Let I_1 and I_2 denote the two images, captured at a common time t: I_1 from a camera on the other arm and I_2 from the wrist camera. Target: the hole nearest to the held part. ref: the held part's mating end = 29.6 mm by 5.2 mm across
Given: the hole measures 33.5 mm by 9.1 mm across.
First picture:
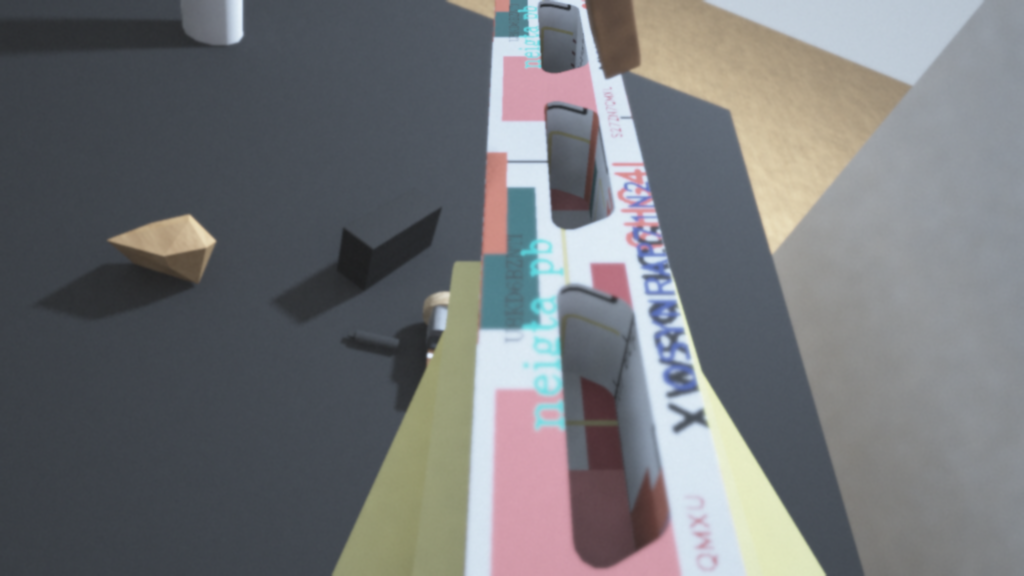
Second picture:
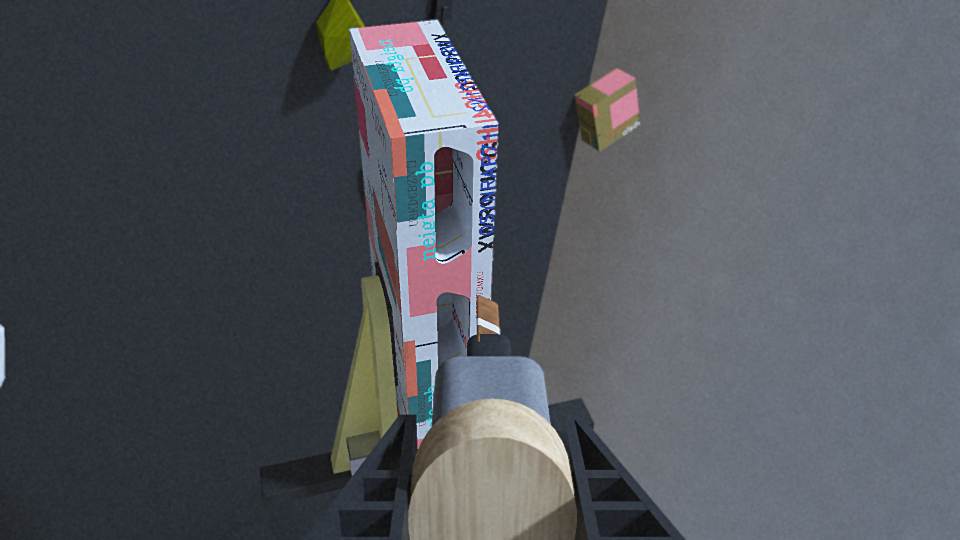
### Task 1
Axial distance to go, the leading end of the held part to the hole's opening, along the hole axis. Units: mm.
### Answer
12.6 mm
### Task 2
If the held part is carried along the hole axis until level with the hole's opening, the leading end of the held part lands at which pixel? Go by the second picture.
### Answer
(473, 309)
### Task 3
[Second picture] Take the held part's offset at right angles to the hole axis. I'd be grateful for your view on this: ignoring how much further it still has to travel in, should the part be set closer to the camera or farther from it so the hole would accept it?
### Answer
farther
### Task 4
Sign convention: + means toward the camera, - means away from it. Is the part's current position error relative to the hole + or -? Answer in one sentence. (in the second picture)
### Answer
The error is +.
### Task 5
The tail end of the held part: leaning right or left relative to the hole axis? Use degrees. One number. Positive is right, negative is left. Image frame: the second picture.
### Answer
-11
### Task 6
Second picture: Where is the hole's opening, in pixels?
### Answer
(453, 336)
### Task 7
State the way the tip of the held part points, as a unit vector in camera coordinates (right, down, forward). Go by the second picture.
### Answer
[0.00, -0.46, 0.89]
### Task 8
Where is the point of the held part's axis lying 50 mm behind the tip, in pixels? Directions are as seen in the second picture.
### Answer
(491, 486)
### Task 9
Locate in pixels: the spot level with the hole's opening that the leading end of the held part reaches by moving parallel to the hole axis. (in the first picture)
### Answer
(604, 126)
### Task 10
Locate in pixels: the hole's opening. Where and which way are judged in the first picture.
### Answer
(576, 157)
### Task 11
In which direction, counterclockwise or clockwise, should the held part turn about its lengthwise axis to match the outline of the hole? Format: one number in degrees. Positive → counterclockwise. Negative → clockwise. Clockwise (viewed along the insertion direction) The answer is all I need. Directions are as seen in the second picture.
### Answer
1
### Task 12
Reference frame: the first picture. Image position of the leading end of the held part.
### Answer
(614, 50)
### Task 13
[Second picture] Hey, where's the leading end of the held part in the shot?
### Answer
(486, 343)
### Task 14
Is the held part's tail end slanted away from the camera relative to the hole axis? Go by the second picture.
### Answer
no
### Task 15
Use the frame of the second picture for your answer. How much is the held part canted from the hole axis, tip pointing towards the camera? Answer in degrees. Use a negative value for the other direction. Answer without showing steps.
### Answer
-18
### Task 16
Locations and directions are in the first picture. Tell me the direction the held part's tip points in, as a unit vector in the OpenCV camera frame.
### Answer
[0.27, 0.81, 0.53]
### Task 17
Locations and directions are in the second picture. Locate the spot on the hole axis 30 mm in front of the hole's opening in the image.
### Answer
(485, 424)
